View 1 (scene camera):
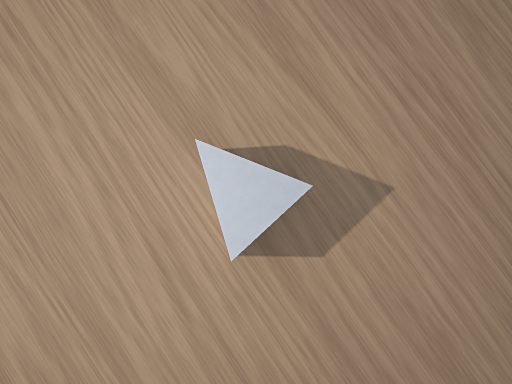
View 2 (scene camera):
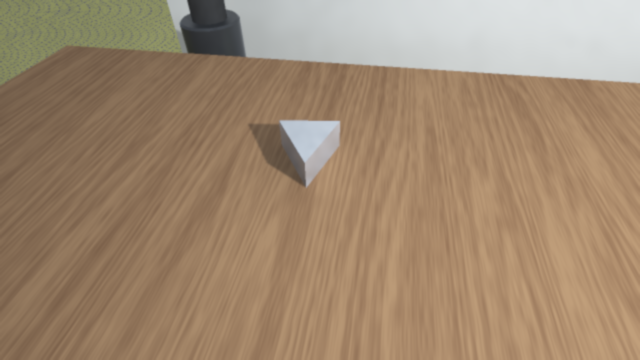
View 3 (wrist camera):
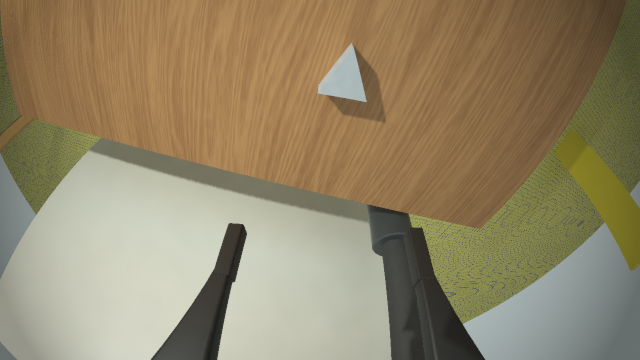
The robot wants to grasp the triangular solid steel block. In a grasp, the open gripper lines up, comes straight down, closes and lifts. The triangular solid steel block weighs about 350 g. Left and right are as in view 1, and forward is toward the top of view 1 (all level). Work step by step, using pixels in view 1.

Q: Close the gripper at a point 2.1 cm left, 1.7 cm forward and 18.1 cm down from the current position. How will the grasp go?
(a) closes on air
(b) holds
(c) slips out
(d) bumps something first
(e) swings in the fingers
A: Open fingertips: (144, 265) and (246, 139)
Their height above the table: 3.0 cm
Way in: clear.
Between the pads: nothing. They close 0.2 cm short of it.
Answer: a
